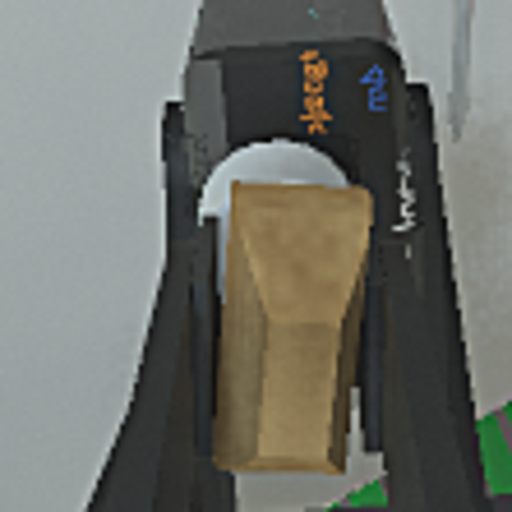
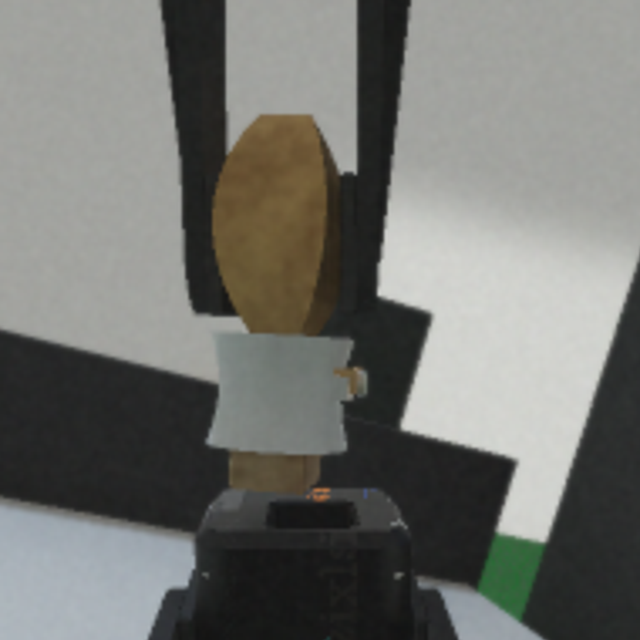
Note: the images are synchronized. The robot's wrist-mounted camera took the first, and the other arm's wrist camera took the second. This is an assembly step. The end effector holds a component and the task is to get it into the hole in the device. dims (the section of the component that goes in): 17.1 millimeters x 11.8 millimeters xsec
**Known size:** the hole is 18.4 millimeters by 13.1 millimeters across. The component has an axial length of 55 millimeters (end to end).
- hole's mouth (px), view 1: (312, 195)
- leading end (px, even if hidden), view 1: (273, 208)
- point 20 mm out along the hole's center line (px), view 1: (315, 251)
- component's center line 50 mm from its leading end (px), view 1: (295, 368)
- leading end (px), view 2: (276, 484)
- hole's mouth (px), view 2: (312, 513)
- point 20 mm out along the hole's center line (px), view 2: (312, 389)
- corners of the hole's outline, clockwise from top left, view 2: (273, 501), (349, 501), (356, 526), (269, 526)
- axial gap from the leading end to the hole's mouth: 0.0047 m
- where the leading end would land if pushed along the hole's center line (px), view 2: (276, 513)
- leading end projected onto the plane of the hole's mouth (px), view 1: (273, 196)

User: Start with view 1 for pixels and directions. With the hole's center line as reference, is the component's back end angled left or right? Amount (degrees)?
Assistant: right, 3.0°

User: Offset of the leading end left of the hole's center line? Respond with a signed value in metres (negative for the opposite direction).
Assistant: 0.0058

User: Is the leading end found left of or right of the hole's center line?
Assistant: left

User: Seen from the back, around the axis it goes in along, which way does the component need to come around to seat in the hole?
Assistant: Counterclockwise

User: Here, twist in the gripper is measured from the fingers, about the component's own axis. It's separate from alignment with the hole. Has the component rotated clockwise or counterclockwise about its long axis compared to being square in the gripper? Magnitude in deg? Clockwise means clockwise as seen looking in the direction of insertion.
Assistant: clockwise, 5.0°

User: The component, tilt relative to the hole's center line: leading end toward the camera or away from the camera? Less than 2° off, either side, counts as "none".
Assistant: away

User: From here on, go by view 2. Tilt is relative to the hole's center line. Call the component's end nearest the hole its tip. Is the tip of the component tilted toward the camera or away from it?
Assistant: toward

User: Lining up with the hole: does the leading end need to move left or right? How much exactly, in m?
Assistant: right, 0.0058 m
